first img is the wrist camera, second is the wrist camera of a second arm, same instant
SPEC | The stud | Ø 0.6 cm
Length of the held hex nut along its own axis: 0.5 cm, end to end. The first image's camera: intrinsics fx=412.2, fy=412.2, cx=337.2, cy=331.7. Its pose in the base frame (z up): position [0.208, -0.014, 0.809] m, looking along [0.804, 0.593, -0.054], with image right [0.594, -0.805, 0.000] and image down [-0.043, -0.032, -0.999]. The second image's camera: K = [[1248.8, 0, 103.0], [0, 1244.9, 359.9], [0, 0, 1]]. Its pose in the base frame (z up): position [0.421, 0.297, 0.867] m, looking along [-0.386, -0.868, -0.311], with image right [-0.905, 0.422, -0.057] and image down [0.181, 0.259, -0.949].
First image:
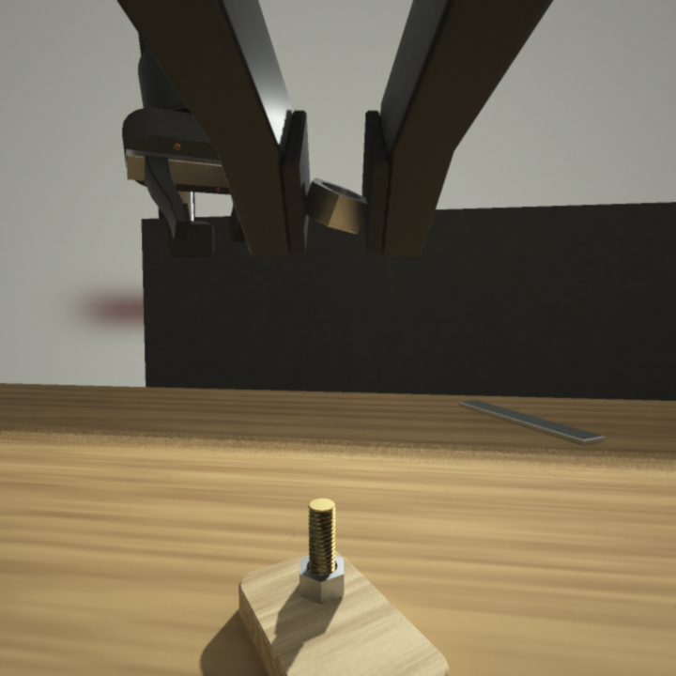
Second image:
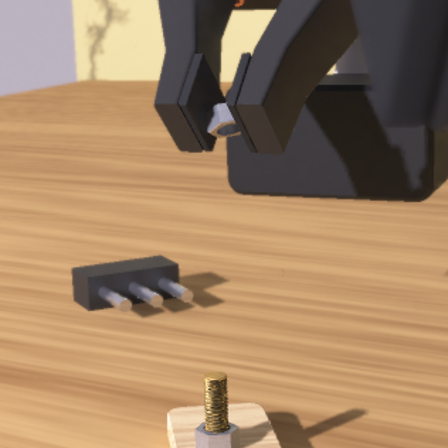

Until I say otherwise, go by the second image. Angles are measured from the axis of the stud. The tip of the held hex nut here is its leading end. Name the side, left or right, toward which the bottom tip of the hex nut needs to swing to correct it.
left

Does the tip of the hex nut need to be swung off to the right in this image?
No.

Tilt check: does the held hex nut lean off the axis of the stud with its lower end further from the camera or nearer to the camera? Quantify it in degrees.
nearer, 30°

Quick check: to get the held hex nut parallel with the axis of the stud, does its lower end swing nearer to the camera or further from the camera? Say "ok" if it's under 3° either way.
further

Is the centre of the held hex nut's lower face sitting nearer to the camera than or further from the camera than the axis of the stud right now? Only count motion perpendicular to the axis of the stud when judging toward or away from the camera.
further

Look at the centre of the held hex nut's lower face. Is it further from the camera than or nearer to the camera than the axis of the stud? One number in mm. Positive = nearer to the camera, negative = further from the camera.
-18.0

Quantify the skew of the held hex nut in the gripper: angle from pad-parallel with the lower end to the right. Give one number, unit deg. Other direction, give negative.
21
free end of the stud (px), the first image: (321, 504)
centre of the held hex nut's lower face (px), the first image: (330, 220)
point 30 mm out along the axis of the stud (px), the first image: (321, 368)
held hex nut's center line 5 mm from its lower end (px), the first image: (341, 191)
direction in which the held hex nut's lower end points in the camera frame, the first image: [-0.36, 0.83, 0.43]
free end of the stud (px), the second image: (215, 375)
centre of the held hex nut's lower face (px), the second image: (230, 129)
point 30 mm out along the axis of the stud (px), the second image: (211, 257)
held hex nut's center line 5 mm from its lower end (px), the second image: (226, 110)
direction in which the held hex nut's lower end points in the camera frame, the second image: [0.18, 0.96, -0.22]
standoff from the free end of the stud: 57.8 mm
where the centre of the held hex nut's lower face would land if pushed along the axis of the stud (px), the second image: (236, 352)
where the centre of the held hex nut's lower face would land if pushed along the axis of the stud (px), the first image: (330, 554)

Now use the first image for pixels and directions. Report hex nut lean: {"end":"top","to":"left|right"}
{"end":"top","to":"right"}

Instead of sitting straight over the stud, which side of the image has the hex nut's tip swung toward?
Left

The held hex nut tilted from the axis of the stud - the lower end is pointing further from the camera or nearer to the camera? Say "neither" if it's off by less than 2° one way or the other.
further

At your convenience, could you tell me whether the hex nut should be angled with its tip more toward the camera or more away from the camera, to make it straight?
Toward
